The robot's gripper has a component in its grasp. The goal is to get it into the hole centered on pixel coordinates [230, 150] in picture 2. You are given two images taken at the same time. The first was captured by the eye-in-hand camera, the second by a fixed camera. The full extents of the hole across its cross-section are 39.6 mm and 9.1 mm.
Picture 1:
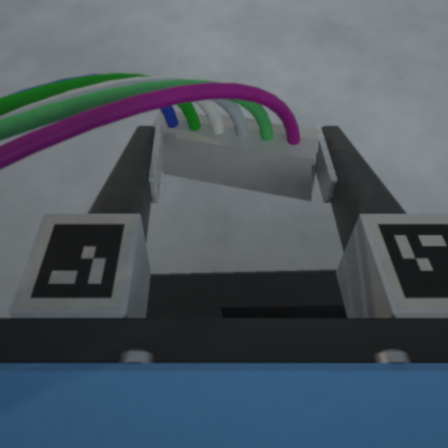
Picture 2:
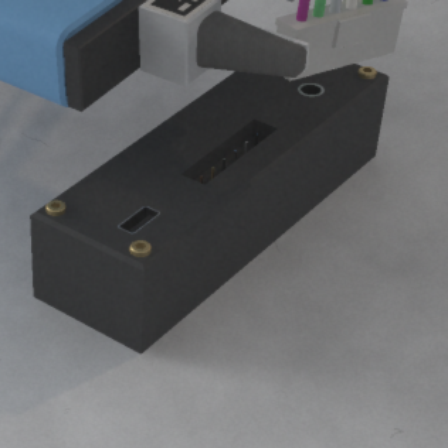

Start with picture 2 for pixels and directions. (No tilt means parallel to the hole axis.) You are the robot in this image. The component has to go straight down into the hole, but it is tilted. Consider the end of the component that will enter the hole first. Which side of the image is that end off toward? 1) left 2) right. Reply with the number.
1
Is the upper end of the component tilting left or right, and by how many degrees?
Right, 3 degrees
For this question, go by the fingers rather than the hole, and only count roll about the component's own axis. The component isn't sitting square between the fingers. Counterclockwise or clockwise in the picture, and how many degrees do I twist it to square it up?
Counterclockwise, 19°
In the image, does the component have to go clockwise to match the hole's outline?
No.
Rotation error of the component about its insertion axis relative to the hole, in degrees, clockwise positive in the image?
+18
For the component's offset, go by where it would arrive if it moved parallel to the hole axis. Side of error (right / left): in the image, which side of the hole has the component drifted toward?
Right
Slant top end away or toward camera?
toward
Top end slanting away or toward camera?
away
